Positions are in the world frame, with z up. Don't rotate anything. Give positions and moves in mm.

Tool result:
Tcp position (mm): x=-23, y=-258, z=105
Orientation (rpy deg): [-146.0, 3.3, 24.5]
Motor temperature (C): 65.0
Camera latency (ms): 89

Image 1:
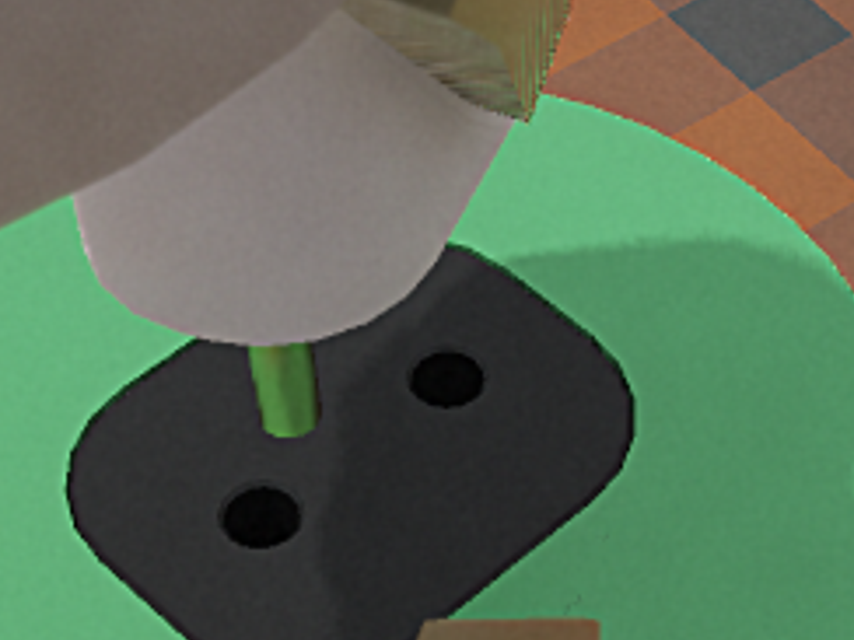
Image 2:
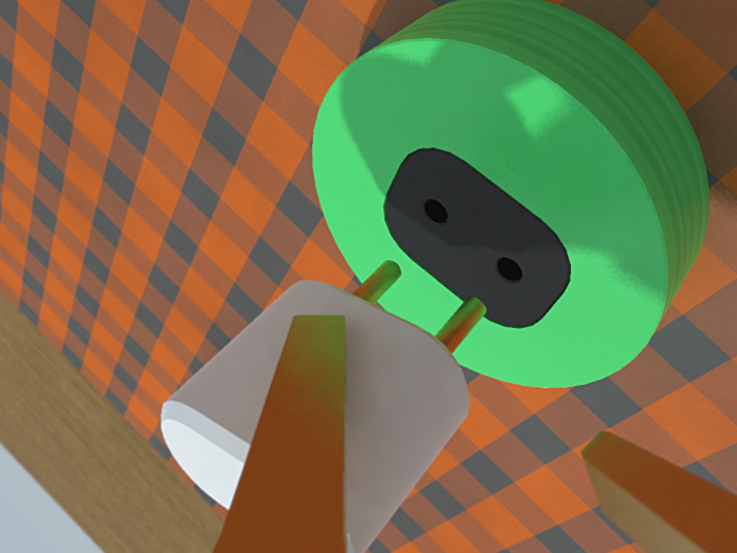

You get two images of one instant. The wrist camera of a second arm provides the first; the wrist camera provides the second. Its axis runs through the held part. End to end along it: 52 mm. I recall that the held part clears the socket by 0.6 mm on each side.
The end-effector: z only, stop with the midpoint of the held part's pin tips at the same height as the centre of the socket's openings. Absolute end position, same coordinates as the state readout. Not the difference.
x=-23, y=-258, z=90
